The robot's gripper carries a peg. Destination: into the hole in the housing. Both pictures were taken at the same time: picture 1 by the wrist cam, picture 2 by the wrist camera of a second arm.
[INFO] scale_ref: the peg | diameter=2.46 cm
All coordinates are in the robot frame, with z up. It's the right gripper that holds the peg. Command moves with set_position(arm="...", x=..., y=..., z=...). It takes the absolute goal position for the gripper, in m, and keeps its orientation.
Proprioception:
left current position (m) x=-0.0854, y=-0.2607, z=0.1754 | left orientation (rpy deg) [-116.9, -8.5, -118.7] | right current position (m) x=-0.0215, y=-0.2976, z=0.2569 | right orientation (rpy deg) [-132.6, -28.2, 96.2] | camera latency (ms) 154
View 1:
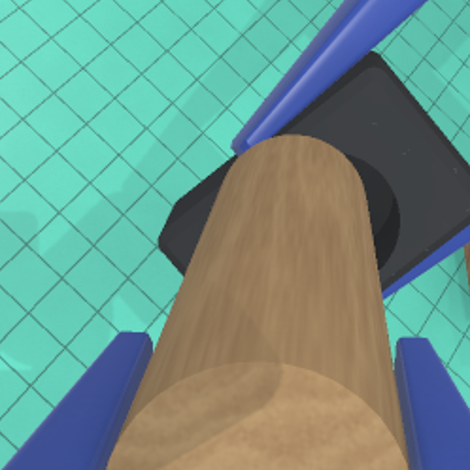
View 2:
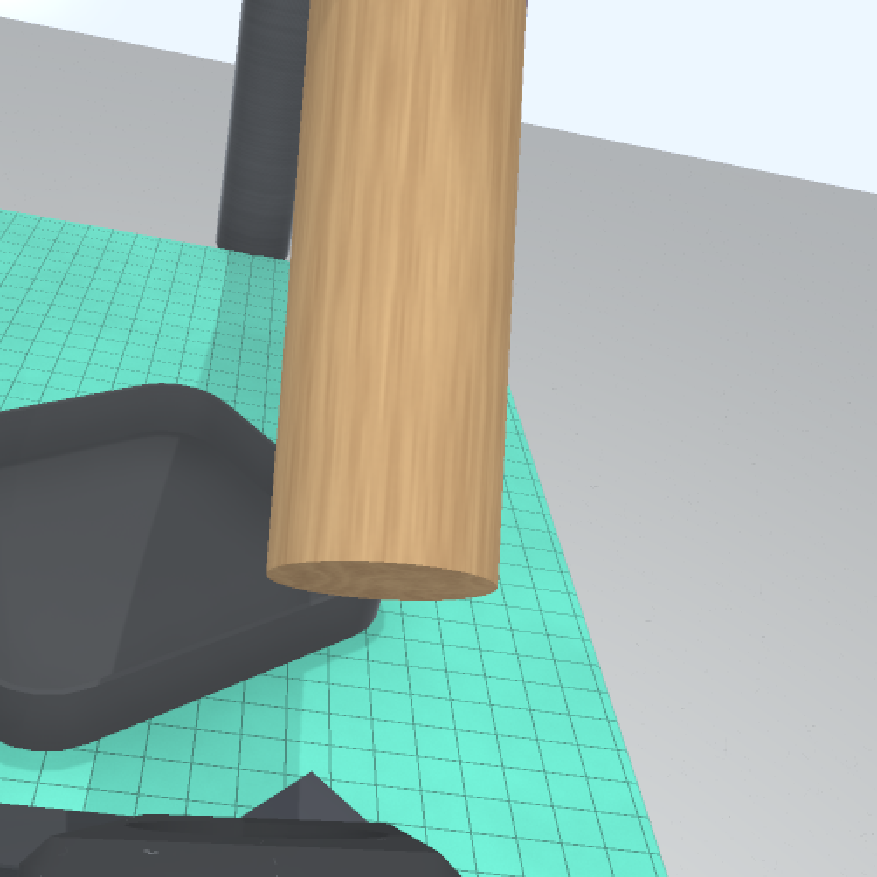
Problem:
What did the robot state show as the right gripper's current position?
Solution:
x=-0.0215, y=-0.2976, z=0.2569
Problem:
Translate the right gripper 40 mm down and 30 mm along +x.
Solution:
set_position(arm="right", x=0.0085, y=-0.2976, z=0.2169)
